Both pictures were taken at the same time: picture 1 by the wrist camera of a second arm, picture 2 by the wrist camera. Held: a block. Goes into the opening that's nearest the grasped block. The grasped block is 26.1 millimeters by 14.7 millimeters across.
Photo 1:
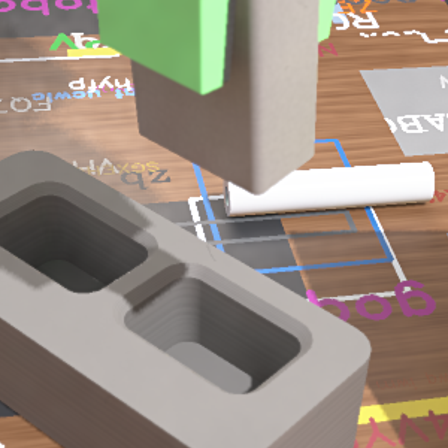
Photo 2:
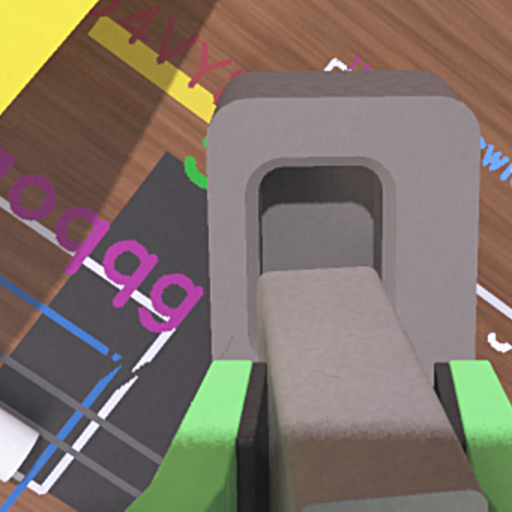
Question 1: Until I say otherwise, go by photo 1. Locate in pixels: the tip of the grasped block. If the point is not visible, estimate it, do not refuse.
(225,142)

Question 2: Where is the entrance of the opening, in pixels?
(212,324)

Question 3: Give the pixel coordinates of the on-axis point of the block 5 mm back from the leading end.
(224,115)

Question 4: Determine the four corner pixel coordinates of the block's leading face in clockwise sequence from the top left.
(134,132), (196,92), (318,153), (258,198)

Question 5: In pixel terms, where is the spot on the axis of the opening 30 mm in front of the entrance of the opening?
(215,188)

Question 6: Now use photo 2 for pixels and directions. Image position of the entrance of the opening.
(321,264)

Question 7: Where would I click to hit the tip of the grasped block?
(318,370)

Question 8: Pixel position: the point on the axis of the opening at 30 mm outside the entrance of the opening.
(328,345)

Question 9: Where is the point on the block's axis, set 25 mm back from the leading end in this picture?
(349,487)

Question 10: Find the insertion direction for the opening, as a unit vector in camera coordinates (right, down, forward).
[-0.06, -0.19, 0.98]

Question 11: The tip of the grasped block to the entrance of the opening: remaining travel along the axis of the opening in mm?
38 mm

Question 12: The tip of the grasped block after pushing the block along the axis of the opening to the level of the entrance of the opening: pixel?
(311,260)

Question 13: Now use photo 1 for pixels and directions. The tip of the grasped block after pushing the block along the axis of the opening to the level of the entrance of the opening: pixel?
(220,321)

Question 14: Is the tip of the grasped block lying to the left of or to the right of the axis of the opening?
right

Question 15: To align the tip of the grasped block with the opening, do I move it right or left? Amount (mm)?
left, 1 mm

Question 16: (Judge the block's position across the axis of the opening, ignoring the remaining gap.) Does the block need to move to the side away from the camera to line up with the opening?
No

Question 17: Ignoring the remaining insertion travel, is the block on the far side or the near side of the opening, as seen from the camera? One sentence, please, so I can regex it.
It is on the far side.

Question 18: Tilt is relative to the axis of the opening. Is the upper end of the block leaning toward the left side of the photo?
Yes

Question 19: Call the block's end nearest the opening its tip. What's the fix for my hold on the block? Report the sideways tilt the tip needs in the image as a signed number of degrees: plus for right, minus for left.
-3°

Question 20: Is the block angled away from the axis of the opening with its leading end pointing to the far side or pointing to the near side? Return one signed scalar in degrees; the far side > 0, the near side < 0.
4

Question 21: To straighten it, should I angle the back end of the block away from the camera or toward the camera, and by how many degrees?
Away from the camera, 4 degrees
